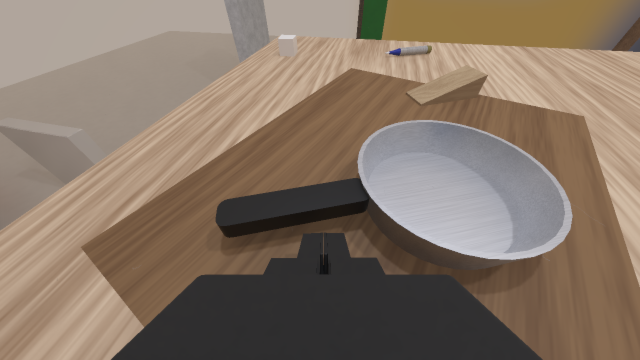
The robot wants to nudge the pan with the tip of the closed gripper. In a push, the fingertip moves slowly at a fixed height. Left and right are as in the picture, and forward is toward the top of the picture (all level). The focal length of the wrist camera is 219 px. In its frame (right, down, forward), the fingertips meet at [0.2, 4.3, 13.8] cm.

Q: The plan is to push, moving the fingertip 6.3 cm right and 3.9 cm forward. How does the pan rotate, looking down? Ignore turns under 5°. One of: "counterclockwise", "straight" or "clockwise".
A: straight

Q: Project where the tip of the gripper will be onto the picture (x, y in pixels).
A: [407, 199]
